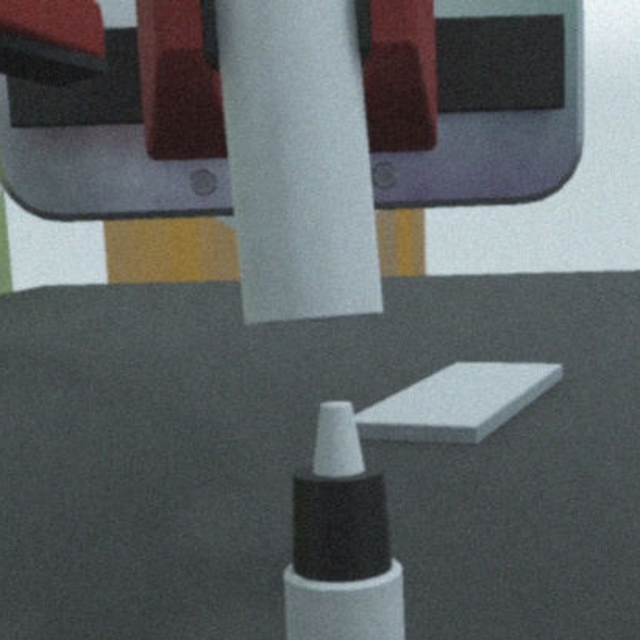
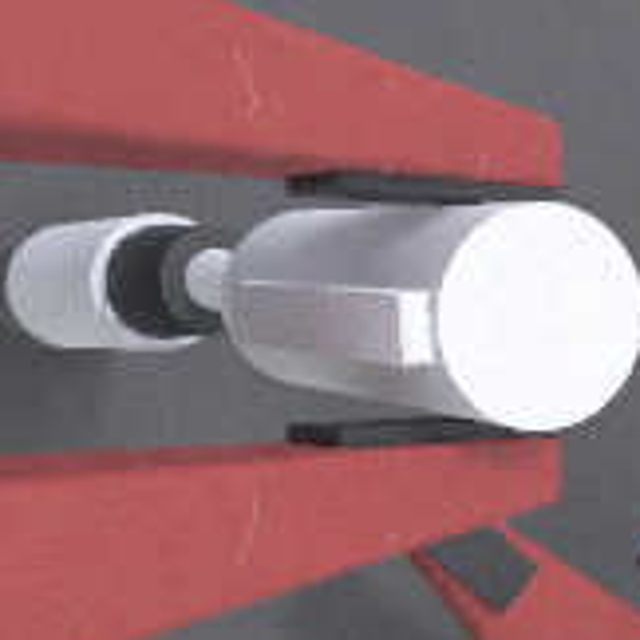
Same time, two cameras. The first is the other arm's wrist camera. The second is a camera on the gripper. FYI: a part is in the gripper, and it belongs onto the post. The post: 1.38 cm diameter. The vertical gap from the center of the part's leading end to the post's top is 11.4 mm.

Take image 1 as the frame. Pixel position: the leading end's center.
[314, 320]

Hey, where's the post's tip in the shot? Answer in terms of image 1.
[335, 404]

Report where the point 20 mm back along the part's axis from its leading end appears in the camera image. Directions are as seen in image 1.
[300, 166]

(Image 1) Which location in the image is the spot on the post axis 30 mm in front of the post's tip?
[326, 175]

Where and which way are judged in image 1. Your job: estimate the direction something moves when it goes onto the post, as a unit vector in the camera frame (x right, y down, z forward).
[0.04, 0.98, 0.19]

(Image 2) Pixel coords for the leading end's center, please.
[310, 297]

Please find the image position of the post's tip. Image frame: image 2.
[254, 277]

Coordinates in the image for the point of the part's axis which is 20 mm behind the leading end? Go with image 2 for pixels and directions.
[389, 304]

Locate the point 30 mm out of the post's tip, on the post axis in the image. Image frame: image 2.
[401, 270]

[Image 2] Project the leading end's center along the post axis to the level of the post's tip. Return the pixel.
[258, 298]

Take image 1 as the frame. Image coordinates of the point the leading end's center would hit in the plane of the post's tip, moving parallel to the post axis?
[318, 405]

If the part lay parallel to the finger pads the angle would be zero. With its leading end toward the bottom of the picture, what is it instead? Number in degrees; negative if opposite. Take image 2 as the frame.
-3

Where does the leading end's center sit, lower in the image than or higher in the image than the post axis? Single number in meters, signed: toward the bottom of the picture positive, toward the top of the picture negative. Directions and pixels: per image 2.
+0.0024

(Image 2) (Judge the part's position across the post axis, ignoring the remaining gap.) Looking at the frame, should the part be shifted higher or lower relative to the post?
Higher

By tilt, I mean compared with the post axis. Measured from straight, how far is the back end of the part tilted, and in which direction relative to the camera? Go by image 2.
7°, toward the camera

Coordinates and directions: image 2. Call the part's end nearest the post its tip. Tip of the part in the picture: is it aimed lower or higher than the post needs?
higher

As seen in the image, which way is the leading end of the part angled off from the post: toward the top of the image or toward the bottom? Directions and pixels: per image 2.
top
